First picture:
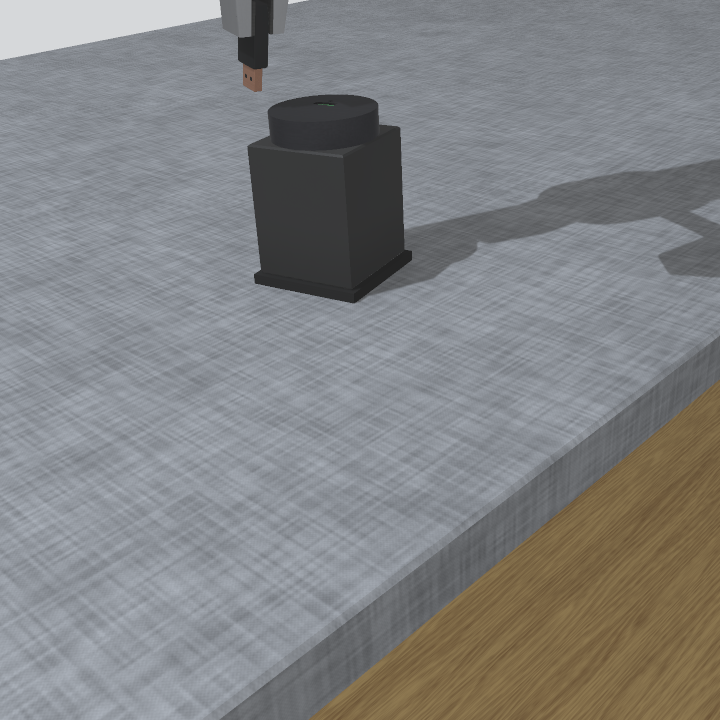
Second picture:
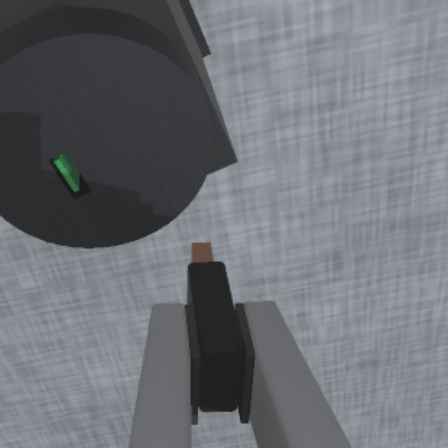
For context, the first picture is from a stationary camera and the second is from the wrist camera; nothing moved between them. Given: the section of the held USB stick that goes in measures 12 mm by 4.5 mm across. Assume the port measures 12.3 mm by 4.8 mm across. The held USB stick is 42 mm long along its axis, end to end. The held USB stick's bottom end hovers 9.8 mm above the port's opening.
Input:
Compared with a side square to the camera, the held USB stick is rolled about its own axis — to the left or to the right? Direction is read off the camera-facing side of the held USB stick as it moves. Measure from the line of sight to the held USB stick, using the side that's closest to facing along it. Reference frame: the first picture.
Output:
Right
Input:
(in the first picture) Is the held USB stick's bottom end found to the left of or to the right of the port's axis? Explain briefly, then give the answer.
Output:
Tip at [252, 88], port at [325, 103]
Gap along the axis ≈ 9.8 mm
Pushed straight in, it lands at [254, 107]
Its miss has a component of 70.8 px to the left
Scale that way ≈ 1.97 px/mm
Offset = 70.8 / 1.97 = 35.9 mm
=> Left
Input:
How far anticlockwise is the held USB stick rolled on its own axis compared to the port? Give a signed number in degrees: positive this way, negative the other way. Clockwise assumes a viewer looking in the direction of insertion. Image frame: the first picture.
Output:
-24
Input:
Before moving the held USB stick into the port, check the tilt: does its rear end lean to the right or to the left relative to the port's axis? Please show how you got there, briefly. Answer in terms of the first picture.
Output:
Tip at [252, 88]
20 mm back along its center line: [252, 48]
If it were straight, that would be at [247, 47]
The difference has a component of 5.0 px to the right
At about 2.03 px/mm, that's 5.0 / 2.03 = 2.5 mm
Its rear end leans asin(2.5 / 20) = 7° that way, so its tip points to the left
=> Right
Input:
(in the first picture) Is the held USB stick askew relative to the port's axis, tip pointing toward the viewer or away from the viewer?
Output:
Away
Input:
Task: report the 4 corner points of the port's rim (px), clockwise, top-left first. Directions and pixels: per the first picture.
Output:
[312, 103], [317, 101], [337, 103], [332, 105]
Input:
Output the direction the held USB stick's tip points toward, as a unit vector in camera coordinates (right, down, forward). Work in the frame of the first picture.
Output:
[-0.08, 0.84, 0.54]
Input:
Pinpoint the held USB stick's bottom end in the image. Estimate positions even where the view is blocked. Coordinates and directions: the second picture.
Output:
[200, 263]
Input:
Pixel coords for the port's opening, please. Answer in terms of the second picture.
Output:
[70, 176]
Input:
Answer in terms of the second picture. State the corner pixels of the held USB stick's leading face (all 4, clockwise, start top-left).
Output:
[191, 242], [210, 241], [208, 283], [190, 283]
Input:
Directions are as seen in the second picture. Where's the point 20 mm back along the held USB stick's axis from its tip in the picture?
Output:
[208, 313]
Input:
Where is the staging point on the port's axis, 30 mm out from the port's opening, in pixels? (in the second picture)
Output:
[70, 261]
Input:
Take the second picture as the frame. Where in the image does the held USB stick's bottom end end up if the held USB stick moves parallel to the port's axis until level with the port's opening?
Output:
[194, 237]
